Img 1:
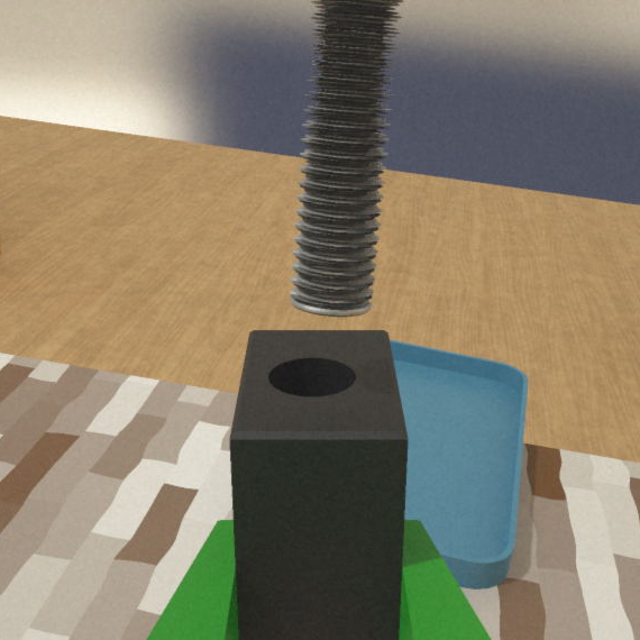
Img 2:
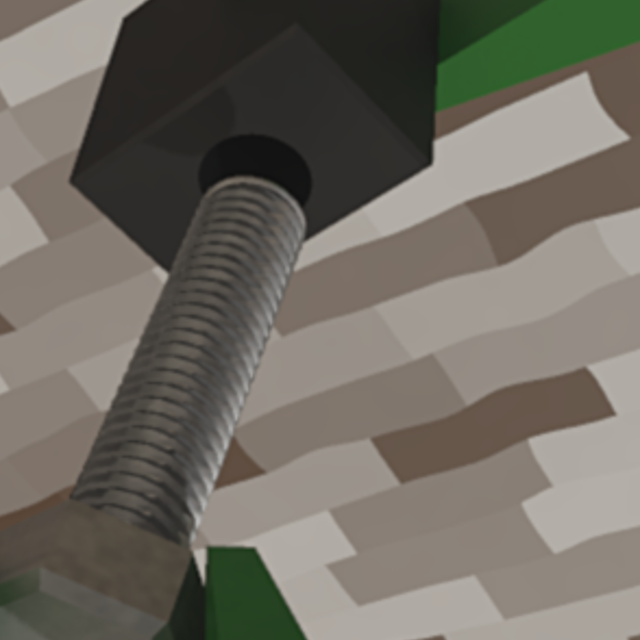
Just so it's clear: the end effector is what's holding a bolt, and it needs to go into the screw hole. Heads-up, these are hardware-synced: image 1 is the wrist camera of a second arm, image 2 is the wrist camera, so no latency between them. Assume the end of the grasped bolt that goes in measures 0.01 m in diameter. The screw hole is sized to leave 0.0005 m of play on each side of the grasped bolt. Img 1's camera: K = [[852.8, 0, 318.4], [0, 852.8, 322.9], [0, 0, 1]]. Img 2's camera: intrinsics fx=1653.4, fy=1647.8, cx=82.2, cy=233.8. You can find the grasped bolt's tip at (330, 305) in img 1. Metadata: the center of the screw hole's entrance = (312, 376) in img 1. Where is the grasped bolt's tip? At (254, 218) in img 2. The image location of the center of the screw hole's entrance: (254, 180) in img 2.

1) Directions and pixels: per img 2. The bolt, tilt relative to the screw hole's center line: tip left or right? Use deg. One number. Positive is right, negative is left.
8

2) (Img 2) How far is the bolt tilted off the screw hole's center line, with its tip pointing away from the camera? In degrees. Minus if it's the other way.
-2

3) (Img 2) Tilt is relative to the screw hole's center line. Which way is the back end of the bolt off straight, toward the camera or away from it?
Away from the camera, by 2°.

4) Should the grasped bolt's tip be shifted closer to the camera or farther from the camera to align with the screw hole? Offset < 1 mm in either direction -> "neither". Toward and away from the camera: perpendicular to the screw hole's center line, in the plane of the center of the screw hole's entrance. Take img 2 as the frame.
farther

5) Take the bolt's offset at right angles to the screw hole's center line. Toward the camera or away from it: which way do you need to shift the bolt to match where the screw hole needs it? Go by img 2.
Away
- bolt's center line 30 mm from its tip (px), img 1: (354, 37)
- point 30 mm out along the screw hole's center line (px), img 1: (311, 136)
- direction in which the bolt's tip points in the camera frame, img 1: [-0.08, 0.96, 0.28]
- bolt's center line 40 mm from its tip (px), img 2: (119, 549)
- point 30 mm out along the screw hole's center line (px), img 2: (215, 394)
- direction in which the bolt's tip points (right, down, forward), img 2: [0.32, -0.61, 0.73]
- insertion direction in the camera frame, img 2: [0.19, -0.62, 0.77]
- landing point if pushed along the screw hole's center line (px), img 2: (266, 148)
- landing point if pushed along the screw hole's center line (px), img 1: (329, 388)

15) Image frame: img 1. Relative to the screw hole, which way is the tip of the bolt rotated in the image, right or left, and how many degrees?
Left, 5 degrees

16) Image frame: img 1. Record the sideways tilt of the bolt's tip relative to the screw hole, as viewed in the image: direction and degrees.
Left, 5°
